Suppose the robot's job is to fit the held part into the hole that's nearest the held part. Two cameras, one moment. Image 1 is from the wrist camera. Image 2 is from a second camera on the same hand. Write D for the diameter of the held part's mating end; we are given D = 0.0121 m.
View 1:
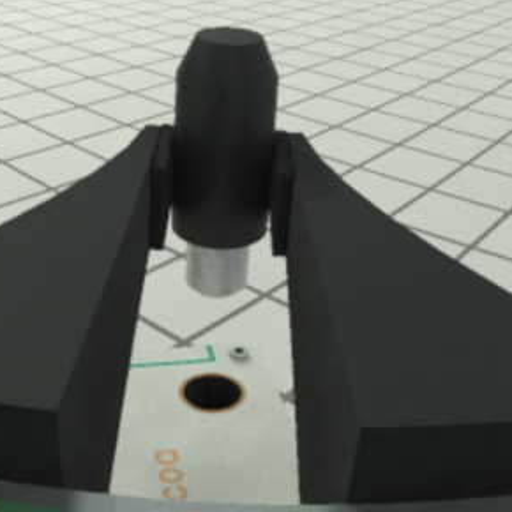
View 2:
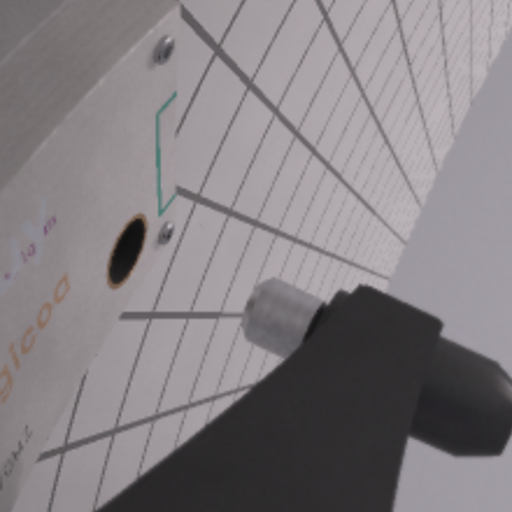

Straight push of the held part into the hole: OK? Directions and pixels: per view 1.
No. Shift the held part 0.9 mm towards the camera. Then guide it straight in.
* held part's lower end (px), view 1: (215, 286)
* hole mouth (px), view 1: (212, 392)
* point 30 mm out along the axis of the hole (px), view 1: (215, 274)
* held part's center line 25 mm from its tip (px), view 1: (222, 173)
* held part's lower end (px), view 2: (252, 304)
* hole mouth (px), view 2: (127, 251)
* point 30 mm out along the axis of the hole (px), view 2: (266, 315)
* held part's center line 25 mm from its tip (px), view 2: (376, 363)
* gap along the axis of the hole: 26.6 mm
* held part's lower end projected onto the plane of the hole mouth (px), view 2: (129, 248)
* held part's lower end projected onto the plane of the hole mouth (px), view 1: (212, 389)

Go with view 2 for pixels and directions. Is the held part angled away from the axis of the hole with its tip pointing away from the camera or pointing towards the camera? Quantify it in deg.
0°
